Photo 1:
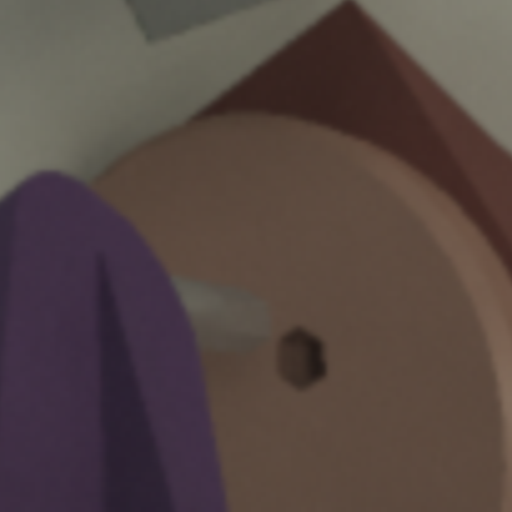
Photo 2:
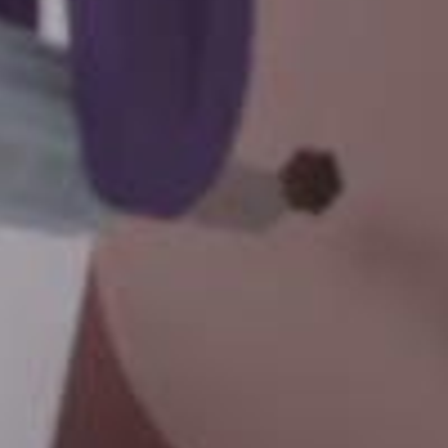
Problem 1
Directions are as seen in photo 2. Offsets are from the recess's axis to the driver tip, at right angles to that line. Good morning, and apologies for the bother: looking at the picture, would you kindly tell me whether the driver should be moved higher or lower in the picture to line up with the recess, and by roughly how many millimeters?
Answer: Higher, by 3 mm
